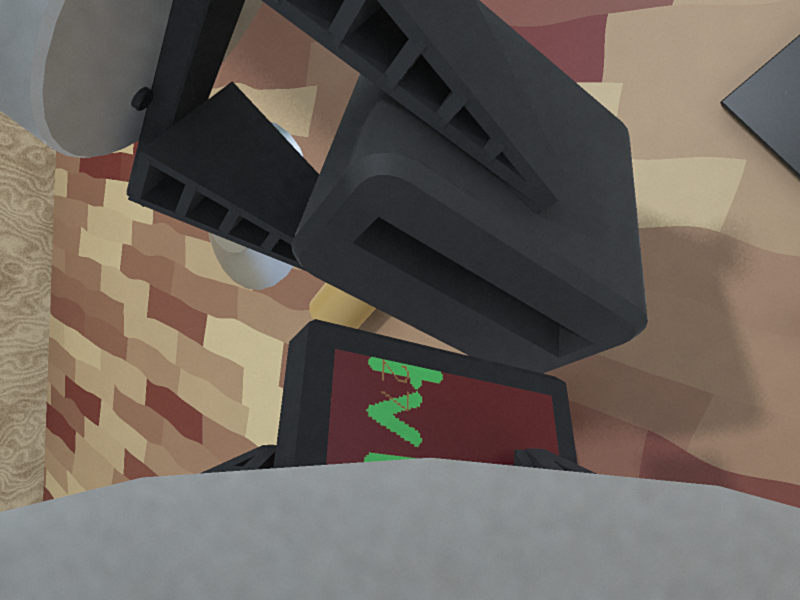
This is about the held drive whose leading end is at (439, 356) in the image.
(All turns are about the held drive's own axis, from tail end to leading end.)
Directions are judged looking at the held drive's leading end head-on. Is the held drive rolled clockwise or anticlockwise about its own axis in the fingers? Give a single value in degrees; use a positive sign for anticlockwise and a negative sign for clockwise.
30.0
